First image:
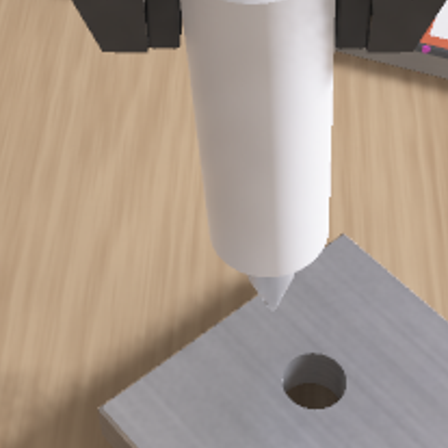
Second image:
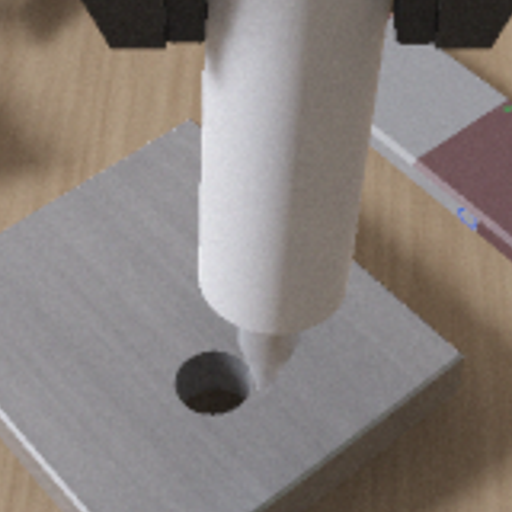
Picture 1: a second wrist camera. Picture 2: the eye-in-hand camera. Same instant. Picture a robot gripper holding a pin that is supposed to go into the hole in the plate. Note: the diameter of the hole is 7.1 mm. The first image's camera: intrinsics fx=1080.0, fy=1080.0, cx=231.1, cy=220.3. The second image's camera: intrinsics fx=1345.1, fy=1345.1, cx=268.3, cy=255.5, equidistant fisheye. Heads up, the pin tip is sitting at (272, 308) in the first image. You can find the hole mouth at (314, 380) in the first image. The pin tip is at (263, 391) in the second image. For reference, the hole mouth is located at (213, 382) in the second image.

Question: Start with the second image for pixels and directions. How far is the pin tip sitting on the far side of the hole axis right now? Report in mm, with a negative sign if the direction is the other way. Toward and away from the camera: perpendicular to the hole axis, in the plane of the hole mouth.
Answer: -5.4
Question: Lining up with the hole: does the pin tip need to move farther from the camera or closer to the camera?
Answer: Farther
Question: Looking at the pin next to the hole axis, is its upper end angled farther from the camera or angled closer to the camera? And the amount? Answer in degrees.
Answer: 3.0° farther
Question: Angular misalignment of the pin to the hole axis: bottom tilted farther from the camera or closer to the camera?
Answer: Closer
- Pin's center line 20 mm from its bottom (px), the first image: (267, 195)
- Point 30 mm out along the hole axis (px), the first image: (334, 203)
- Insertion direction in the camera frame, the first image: [0.00, 0.63, 0.78]
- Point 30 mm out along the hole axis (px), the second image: (200, 156)
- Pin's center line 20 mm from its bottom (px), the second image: (277, 230)
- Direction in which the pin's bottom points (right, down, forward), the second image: [-0.06, 0.67, 0.74]
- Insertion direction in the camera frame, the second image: [0.00, 0.63, 0.78]
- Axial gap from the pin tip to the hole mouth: 6.4 mm
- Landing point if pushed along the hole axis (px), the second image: (263, 430)
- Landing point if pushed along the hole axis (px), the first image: (270, 340)
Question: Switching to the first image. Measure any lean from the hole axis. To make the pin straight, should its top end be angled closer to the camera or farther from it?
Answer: It should be angled farther from the camera.
